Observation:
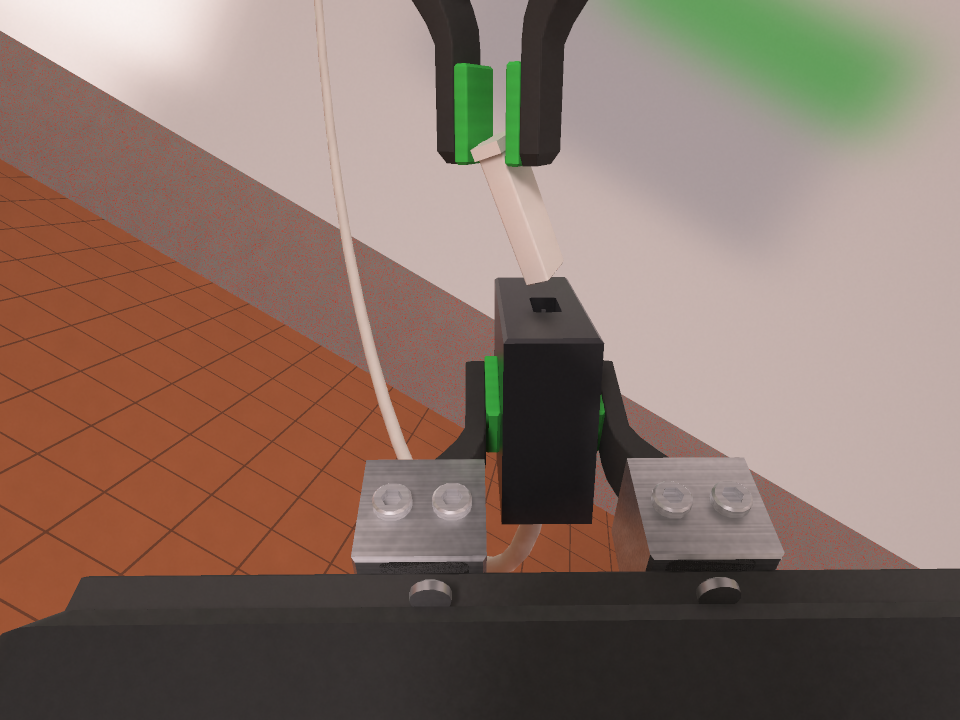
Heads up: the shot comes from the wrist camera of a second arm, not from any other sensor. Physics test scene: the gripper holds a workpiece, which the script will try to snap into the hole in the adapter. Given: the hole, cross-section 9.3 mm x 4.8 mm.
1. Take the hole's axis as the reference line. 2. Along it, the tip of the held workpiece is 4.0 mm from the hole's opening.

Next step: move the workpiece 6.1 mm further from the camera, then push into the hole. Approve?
No. That move goes the wrong way. Tilt the workpiece's tail end 21° to the right and 5° further from the camera, pivoting on its tip. Twist it 28° anticlockwise, as seen from its tail end. Move the workpiece 6.1 mm nearer to the camera. Then slide it straight in.
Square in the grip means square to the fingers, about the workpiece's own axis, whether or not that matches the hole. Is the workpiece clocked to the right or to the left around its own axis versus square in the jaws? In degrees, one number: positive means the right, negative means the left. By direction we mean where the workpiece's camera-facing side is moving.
2
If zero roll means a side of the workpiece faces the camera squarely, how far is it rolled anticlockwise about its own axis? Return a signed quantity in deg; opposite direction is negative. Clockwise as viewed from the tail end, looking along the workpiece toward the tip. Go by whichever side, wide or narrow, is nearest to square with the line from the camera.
-27
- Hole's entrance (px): [545, 304]
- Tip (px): [545, 273]
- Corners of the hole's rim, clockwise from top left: [528, 297], [555, 297], [562, 312], [533, 312]
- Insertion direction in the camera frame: [0.00, 0.94, 0.35]
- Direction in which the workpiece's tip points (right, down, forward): [0.37, 0.85, 0.37]
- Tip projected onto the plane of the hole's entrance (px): [545, 295]
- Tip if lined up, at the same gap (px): [545, 282]
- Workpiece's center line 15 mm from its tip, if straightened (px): [548, 187]
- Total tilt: 22°
